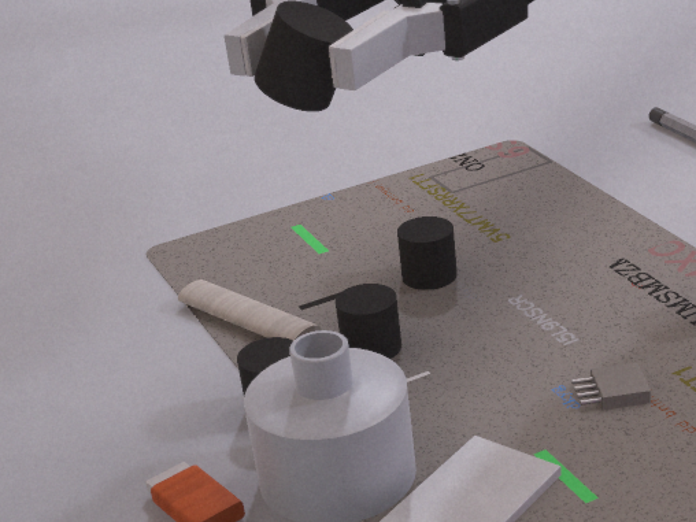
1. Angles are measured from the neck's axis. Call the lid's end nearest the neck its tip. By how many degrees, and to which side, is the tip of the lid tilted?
25° to the left
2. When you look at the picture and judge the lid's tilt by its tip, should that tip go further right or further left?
The tip should go further right.
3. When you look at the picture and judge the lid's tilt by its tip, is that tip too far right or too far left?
The tip is too far left.
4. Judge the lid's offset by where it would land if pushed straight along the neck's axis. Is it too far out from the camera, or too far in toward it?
Too far out from the camera, 12.1 mm.
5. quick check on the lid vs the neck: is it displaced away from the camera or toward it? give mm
away from the camera, 12.1 mm
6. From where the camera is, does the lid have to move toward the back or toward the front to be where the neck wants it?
front
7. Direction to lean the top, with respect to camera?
Away from the camera.
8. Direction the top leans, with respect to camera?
Toward the camera.
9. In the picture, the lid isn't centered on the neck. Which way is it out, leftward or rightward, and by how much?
Rightward, 3.8 mm
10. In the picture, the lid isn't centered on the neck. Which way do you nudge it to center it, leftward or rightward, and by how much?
Leftward, 3.8 mm
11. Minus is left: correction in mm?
-3.8 mm
